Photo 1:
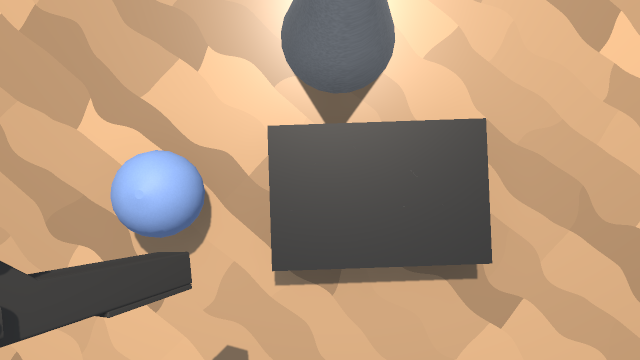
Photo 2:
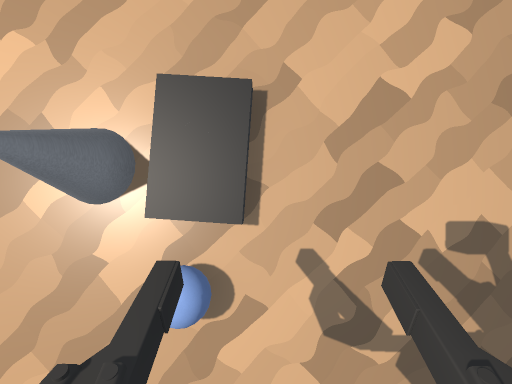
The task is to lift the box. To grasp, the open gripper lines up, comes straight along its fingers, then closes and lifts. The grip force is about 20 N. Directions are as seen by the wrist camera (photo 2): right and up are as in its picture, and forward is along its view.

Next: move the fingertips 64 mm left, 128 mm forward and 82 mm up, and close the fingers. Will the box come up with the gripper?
Yes.
